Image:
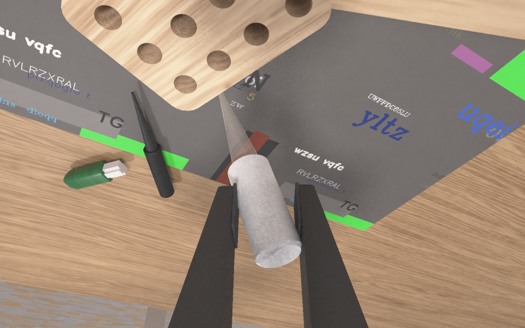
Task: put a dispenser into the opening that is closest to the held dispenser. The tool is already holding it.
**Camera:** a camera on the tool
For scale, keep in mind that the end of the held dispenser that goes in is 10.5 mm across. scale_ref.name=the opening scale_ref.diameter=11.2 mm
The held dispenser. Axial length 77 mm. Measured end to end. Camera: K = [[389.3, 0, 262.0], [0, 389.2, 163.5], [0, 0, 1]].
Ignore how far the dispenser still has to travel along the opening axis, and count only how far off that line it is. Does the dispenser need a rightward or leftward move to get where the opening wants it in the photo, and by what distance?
Leftward, 3 mm

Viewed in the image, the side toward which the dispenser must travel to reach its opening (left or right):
Left

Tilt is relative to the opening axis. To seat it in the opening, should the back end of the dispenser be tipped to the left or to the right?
left

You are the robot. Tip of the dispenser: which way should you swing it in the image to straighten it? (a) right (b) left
a
